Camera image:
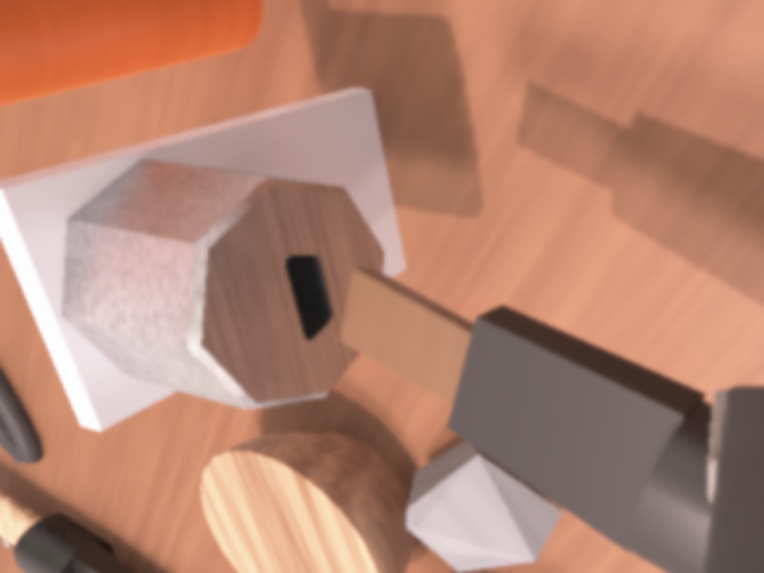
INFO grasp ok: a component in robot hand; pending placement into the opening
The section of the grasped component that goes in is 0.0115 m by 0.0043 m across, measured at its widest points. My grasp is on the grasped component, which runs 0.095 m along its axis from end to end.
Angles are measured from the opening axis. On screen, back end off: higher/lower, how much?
Lower, 16°
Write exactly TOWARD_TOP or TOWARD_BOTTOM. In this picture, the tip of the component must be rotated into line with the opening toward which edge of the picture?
TOWARD_BOTTOM
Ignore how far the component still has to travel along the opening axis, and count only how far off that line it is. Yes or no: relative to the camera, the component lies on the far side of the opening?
No
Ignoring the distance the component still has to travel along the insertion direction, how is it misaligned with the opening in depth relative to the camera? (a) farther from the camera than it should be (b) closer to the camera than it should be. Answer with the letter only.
b
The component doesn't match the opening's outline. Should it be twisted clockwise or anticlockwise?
anticlockwise
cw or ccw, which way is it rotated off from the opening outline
cw
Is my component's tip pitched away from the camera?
No.
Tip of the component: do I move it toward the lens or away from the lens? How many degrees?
Away from the lens, 10°
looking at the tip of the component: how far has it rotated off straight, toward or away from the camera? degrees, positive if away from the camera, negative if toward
-10°
